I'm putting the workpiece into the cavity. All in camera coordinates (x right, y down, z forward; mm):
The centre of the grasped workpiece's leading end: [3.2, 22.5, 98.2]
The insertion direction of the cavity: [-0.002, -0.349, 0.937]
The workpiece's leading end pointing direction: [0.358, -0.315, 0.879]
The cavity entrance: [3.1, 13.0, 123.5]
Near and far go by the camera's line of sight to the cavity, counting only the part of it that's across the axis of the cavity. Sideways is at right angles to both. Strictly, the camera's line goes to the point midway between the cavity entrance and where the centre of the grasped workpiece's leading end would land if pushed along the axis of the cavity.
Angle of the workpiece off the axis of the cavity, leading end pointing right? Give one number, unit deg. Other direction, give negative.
21
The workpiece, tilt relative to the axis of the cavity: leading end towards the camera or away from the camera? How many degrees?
Away, 2 degrees
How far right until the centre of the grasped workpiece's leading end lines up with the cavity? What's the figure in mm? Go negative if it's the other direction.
0
